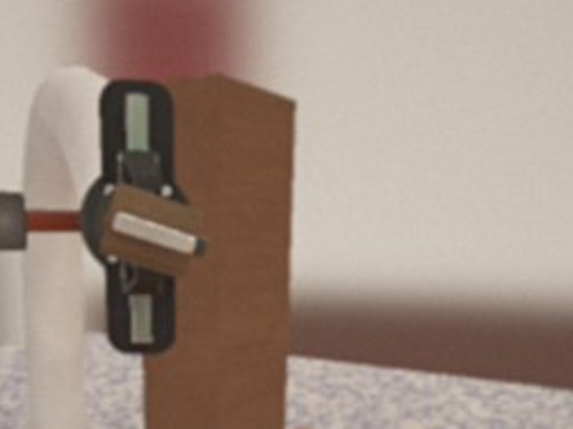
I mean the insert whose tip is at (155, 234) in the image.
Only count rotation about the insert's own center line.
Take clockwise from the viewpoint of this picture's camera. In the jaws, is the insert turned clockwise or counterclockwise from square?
clockwise
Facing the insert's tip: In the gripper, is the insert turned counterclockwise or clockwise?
clockwise
